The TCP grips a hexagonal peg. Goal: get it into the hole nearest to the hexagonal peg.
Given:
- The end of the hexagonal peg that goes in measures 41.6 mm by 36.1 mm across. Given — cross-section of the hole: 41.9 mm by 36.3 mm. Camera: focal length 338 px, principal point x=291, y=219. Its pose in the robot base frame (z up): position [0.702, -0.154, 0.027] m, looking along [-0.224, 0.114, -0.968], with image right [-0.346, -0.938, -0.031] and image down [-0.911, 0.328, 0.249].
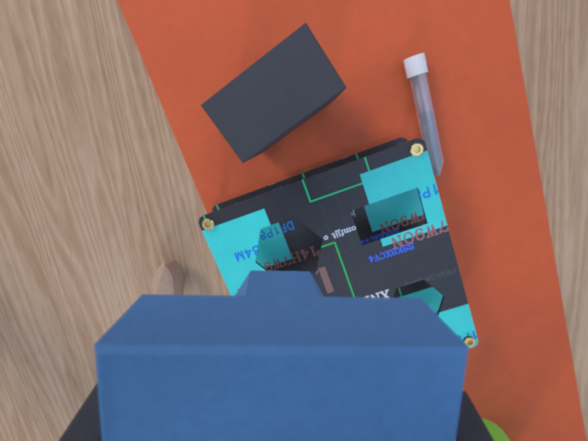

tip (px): x=279, y=318
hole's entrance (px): x=288, y=251
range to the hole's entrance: 19.7 cm
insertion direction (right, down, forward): [0.03, -0.25, 0.97]
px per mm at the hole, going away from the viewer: 1.6
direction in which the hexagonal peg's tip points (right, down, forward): [-0.04, -0.19, 0.98]
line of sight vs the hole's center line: 20°
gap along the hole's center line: 76.2 mm
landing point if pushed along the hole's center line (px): x=287, y=248
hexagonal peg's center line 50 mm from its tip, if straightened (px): x=263, y=440
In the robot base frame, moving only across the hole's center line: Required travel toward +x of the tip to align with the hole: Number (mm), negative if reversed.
-1.8
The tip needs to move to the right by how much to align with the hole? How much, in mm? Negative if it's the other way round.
0.7
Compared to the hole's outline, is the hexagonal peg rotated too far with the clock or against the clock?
with
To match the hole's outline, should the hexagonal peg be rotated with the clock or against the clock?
against
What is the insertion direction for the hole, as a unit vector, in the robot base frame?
[0.00, 0.00, -1.00]
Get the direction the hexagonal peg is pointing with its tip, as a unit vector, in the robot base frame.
[-0.03, 0.09, -1.00]
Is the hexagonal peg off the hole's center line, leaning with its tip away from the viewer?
yes
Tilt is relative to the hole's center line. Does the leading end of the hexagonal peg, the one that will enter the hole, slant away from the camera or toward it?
away
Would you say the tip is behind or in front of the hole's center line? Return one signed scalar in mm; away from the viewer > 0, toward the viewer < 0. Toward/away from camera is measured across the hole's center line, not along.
-1.6
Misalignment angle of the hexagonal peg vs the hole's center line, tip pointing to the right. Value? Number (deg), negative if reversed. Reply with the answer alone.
-4
